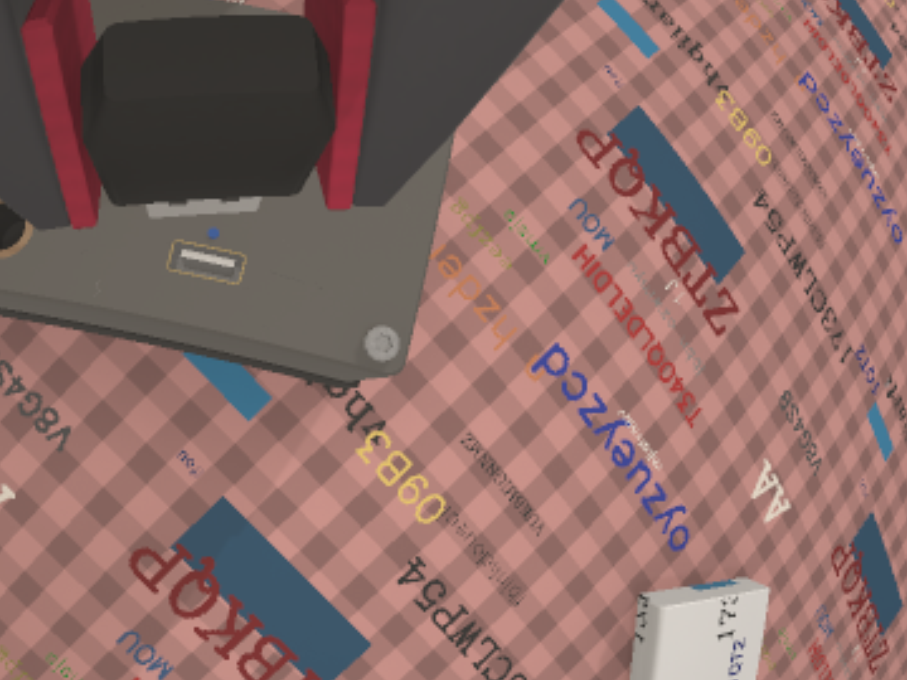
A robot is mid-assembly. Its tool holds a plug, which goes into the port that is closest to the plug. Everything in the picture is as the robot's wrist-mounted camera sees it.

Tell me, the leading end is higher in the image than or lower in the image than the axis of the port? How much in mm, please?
Lower, 1 mm

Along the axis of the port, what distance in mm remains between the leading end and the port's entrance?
Can't tell exactly when looking along the axis: about 34 to 47 mm. A side view would help.

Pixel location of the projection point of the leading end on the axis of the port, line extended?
x=196, y=184

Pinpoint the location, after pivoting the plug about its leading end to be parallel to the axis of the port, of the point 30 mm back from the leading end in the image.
x=189, y=75

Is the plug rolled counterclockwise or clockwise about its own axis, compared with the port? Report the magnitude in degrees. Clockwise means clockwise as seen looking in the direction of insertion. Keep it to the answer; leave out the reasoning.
Counterclockwise, 17.2°

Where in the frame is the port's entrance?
x=206, y=262

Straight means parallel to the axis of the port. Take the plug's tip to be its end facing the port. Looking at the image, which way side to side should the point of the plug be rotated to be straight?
Right

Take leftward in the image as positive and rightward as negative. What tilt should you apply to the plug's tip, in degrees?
-2.6°

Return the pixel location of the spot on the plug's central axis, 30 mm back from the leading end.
x=208, y=79

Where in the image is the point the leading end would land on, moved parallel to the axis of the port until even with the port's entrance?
x=210, y=269

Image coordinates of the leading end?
x=202, y=196
